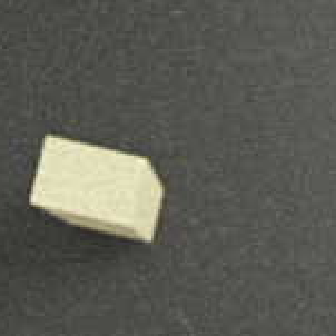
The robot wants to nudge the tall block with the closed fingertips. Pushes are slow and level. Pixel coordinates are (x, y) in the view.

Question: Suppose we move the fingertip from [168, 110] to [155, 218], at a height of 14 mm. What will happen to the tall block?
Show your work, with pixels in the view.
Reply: In the view, it goes mostly down.
The center of mass is at [105, 195]. Projected to the push's height, it's at [114, 204].
The push's line passes right of the center of mass.
Pushing down, right of the center of mass, turns it clockwise.
Answer: It slides, and turns clockwise by about 30° (seen from above).
